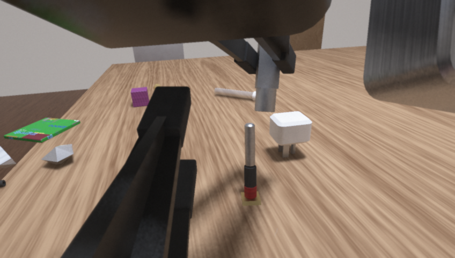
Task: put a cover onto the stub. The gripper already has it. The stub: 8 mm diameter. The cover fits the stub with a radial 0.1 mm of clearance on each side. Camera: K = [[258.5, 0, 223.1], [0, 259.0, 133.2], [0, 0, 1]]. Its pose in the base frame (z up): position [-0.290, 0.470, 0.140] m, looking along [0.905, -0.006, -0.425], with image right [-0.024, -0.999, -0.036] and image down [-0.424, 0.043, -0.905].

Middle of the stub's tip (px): [249, 123]
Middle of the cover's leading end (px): [264, 111]
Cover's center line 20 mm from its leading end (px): [266, 85]
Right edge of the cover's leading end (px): [274, 112]
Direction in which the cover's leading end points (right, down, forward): [-0.05, 0.99, 0.13]
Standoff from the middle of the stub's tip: 8 mm
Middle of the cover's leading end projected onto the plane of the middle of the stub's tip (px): [264, 122]

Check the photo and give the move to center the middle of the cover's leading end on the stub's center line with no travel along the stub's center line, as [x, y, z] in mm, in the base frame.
[-3.2, 11.9, 0.5]

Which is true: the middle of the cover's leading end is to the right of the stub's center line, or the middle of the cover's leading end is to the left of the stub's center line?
Right

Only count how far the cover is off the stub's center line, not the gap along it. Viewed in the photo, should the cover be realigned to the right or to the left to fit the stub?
Left

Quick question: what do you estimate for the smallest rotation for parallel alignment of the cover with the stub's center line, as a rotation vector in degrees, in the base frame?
[-5, -9, 1]

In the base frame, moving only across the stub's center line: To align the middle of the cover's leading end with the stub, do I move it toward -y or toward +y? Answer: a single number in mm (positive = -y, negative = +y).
-12

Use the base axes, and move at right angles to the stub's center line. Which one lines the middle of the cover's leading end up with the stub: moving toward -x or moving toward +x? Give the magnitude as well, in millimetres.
Can't tell exactly from this view: probably between 7 mm -x and 5 mm +x. A closer look or another angle would help.

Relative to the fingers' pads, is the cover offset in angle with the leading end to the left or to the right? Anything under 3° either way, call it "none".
none

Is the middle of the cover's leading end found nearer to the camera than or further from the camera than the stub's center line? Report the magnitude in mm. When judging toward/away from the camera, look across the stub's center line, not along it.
Can't tell exactly from this view: probably between 2 mm further and 15 mm further. I'd look again from closer, or from another side.

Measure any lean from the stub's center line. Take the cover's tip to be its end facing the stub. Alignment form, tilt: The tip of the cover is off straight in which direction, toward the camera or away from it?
The tip is off straight by 9.3° toward the camera.

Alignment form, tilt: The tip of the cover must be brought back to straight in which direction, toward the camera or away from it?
The tip must be brought back 9.3° away from the camera.
